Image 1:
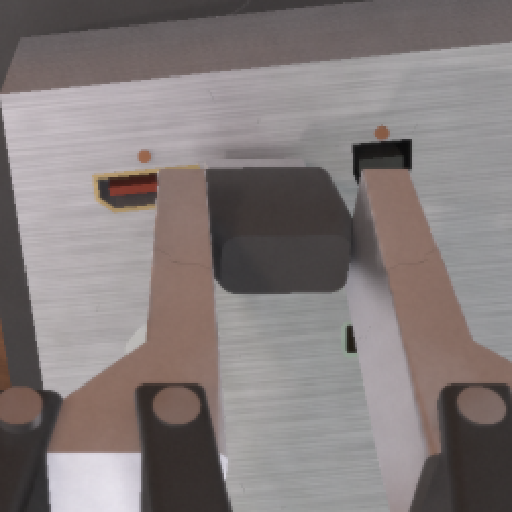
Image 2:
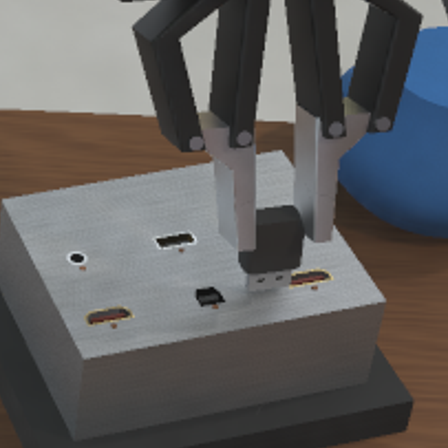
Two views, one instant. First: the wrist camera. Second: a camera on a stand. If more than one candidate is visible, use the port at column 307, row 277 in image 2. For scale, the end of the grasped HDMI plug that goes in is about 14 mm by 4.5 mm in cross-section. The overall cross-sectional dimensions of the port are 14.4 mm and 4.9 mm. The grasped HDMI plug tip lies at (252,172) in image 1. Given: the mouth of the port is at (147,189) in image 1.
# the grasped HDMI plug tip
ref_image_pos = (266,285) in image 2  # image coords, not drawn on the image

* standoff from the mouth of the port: 2 mm
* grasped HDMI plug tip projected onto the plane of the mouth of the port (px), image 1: (251,168)
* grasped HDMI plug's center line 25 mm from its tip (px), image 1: (280,250)
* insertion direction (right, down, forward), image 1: [0.00, -0.37, 0.93]

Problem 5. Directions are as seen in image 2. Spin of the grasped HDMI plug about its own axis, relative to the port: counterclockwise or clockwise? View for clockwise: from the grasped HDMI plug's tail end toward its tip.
clockwise

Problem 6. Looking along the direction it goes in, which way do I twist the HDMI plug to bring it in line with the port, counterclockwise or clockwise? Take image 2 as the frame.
Twist it 6° counterclockwise.
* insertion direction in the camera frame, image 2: [0.01, 0.77, 0.64]

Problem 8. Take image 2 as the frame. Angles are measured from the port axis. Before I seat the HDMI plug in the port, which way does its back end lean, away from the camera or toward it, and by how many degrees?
Away from the camera, by 2 degrees.

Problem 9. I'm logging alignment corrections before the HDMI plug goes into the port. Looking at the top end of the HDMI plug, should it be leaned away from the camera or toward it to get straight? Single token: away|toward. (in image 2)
toward
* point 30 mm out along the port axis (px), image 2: (322,207)

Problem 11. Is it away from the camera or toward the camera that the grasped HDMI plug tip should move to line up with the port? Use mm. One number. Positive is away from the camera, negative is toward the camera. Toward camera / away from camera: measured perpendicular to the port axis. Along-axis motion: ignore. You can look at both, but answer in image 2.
10

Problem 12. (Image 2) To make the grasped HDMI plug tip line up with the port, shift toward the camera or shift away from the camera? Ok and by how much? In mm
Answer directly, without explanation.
away, 10 mm
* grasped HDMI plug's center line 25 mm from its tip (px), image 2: (273,224)

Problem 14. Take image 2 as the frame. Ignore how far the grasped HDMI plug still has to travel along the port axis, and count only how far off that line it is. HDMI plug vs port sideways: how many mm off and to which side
12 mm, left

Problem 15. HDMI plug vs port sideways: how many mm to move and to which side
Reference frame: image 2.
12 mm, right
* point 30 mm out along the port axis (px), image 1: (152,274)

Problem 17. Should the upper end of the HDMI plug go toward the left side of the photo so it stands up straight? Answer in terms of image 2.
No

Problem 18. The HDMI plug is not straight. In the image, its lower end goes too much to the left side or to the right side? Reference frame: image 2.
right
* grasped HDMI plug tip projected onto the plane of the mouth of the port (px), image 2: (265,289)
